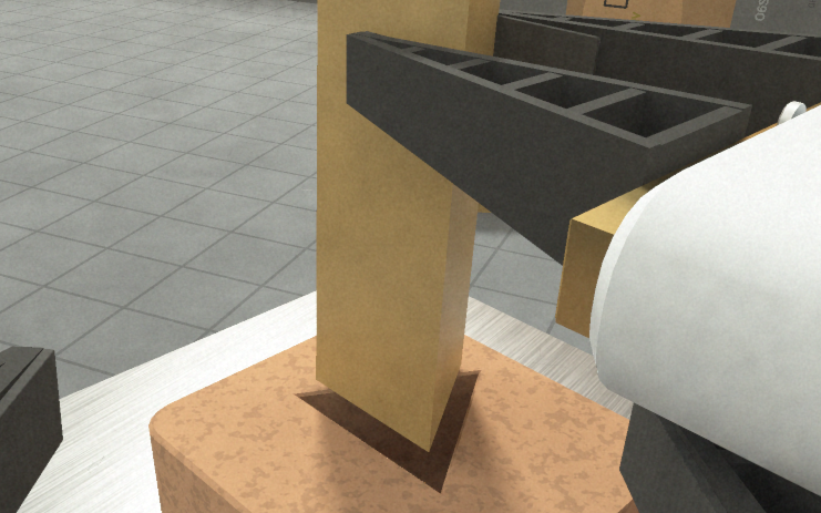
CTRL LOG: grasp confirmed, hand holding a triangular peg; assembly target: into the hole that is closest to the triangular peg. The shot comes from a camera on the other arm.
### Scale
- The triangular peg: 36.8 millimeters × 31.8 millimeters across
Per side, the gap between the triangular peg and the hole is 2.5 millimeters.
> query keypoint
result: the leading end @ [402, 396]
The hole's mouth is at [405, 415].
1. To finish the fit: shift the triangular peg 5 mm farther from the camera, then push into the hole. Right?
Not yet. That move goes the wrong way. Move the triangular peg 5 mm closer to the camera. Then guide it straight in.
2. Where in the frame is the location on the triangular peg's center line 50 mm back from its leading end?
[415, 194]
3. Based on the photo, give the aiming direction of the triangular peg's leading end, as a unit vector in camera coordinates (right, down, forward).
[-0.06, 0.86, 0.50]
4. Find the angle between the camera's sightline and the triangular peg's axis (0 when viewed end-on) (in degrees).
55 degrees
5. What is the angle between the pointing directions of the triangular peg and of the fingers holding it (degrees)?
90 degrees
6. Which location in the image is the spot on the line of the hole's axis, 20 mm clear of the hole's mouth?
[409, 341]
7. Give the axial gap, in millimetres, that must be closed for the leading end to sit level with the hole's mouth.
2 mm
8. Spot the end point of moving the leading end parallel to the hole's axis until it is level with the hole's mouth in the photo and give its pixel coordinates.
[401, 401]
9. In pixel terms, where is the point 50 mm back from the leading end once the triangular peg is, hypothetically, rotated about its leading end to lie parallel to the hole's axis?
[411, 196]
